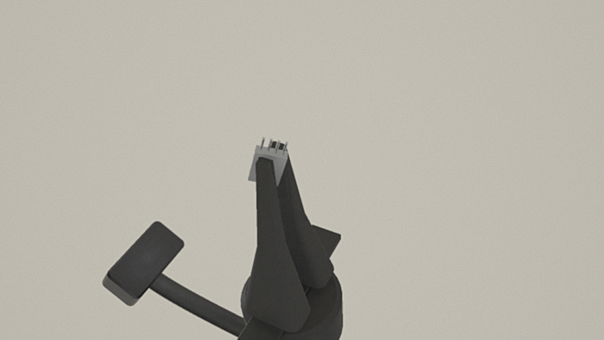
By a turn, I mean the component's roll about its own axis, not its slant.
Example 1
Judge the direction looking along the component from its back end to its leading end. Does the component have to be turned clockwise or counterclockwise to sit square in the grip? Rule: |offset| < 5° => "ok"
Counterclockwise
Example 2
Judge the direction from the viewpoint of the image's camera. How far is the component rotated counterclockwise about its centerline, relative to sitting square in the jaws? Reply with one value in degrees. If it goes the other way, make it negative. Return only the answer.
+25
